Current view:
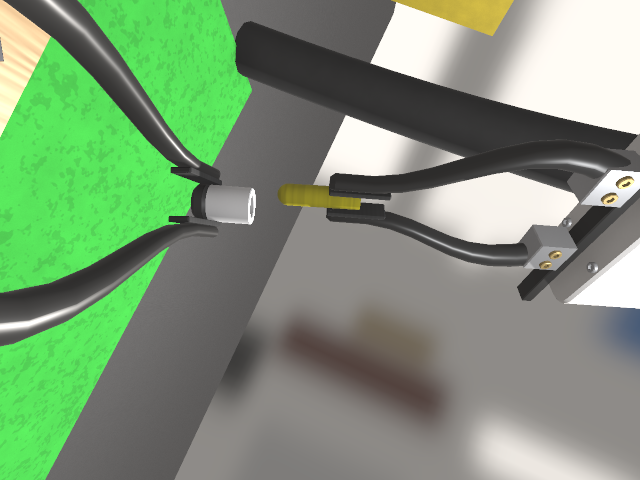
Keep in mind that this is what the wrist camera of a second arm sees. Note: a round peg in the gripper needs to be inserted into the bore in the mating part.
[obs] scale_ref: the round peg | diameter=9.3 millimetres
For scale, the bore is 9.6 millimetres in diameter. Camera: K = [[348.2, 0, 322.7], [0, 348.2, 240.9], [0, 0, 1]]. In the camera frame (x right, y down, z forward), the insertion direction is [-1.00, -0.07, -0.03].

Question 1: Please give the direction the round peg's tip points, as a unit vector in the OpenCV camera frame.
[-1.00, -0.07, 0.03]
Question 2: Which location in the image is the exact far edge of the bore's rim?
(254, 206)
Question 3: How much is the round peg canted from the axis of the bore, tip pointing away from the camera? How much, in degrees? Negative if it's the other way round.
3
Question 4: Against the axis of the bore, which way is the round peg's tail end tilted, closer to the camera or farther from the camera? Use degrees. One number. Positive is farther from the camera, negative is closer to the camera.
-3
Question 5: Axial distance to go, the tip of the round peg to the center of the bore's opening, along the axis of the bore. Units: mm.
10 mm
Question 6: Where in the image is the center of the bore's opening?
(252, 206)
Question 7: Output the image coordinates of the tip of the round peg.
(277, 193)
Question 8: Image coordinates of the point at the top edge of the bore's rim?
(253, 195)
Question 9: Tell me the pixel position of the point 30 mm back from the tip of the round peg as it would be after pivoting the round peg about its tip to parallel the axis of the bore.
(347, 199)
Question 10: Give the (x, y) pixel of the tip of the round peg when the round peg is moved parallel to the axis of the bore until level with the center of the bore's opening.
(253, 191)
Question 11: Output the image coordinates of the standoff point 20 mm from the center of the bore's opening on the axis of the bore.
(299, 209)
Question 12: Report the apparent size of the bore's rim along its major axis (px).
22 px
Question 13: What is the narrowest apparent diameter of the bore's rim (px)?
4 px
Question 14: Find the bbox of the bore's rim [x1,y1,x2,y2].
[250, 195, 254, 217]
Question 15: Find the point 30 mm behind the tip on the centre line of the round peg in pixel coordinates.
(347, 198)
